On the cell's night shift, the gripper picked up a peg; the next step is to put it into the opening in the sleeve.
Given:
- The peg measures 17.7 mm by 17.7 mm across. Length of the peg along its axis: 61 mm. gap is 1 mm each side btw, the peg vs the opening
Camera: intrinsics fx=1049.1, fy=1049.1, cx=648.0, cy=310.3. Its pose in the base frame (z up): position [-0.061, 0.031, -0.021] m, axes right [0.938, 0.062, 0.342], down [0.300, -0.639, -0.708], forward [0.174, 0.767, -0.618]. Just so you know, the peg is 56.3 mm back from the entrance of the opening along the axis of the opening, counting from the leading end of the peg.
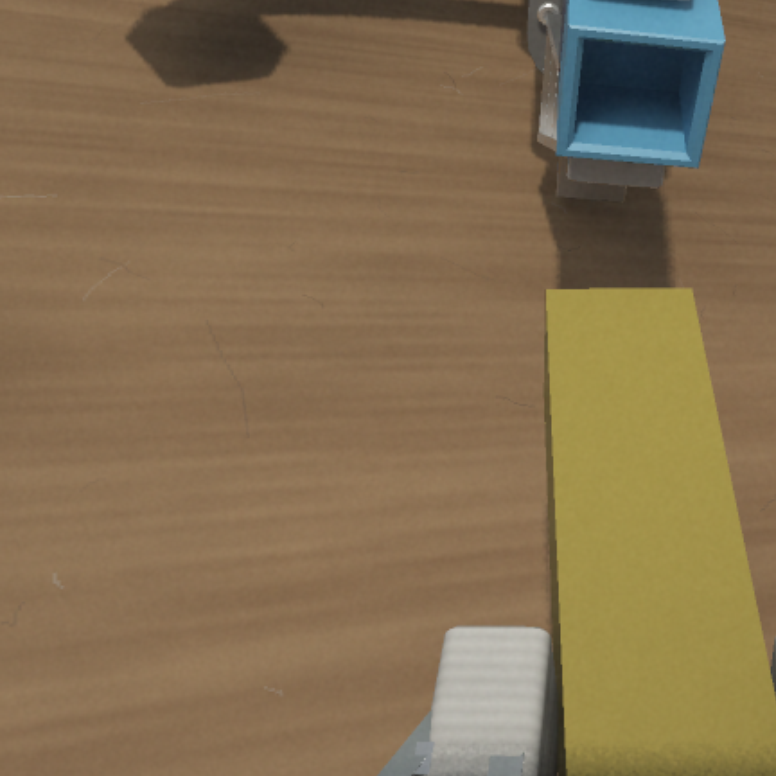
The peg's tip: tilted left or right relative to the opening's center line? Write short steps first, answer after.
Tip at (615,342)
50 mm back along its center line: (657,719)
If it were straight, that would be at (626,731)
The difference has a component of 32.3 px right
At about 10.99 px/mm, that's 32.3 / 10.99 = 2.9 mm
Its back end leans asin(2.9 / 50) = 3° that way, so its tip points left
Answer: left
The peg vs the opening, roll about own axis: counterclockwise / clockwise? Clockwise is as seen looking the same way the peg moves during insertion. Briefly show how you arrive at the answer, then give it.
Across its tip, its midline runs from (544,343) to (684,341)
Matched to the opening, that would run from (544,340) to (684,344)
So it's rolled about 3° counterclockwise
Answer: counterclockwise
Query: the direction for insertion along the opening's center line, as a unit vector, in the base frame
[-0.12, 0.99, 0.03]
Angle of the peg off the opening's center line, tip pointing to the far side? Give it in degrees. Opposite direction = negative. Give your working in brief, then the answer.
If it were straight, the peg would be seen about 45° from end-on
It's seen about 43° from end-on
Its back end leans 45 - 43 = 2° to the near side, so its tip points to the far side
Answer: 2
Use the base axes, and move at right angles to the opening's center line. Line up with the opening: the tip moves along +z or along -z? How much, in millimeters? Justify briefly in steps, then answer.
Move right ≈ 4.8 mm, along [0.93, 0.10, 0.37]
Move to the far side ≈ 0.9 mm, along [0.36, 0.07, -0.93]
z: 4.8 × 0.37 + 0.9 × -0.93 = 0.9 mm
Answer: +z, 0.9 mm
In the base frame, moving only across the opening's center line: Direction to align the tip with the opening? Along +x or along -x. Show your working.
Move right ≈ 4.8 mm, along [0.93, 0.10, 0.37]
Move to the far side ≈ 0.9 mm, along [0.36, 0.07, -0.93]
x: 4.8 × 0.93 + 0.9 × 0.36 = 4.8 mm
Answer: +x
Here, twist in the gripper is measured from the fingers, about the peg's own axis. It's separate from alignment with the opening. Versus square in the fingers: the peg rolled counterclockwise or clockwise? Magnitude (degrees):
clockwise, 5°
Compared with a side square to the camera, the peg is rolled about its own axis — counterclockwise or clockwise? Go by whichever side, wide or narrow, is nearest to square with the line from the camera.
clockwise
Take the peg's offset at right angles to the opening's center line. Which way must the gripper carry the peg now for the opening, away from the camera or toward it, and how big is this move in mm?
Away from the camera, 0.9 mm.
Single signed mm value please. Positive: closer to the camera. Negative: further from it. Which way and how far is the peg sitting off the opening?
0.9
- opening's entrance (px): (637,101)
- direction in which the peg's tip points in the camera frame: [-0.10, -0.66, 0.75]
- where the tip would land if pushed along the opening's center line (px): (608,98)
